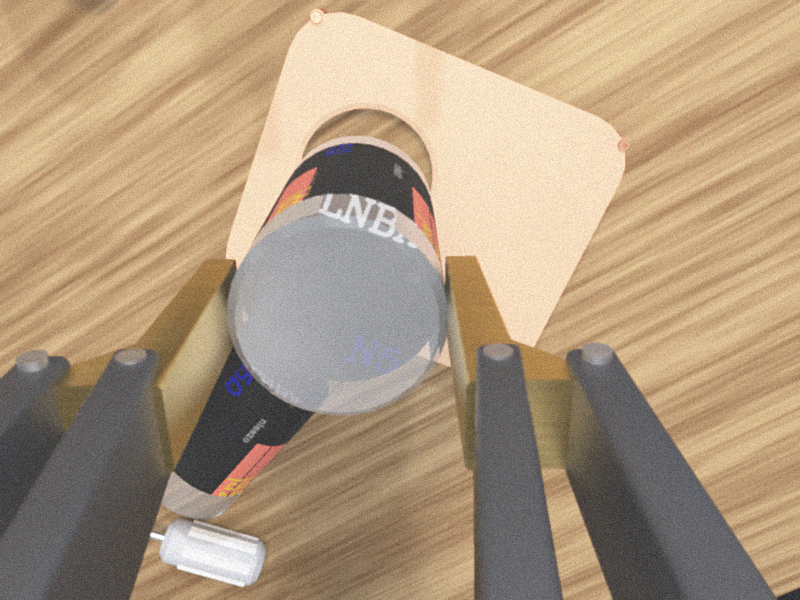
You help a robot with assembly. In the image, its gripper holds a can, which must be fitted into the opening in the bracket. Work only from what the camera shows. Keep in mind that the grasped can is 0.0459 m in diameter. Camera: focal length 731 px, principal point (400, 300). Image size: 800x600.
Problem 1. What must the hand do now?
It's lined up and straight, so guide it straight in.

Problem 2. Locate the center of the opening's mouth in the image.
(366, 176)

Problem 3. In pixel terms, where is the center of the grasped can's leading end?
(358, 208)

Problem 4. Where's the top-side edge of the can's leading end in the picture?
(356, 141)

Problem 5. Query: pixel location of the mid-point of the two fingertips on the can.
(342, 291)

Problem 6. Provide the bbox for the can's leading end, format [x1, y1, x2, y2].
[291, 141, 425, 271]

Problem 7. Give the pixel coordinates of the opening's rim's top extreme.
(365, 108)

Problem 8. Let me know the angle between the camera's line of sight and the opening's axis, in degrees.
14°

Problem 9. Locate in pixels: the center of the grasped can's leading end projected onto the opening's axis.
(360, 210)

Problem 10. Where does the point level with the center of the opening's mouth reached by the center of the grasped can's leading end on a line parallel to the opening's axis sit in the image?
(364, 174)

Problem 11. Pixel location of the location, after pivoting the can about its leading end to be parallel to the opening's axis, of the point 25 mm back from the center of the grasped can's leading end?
(353, 233)
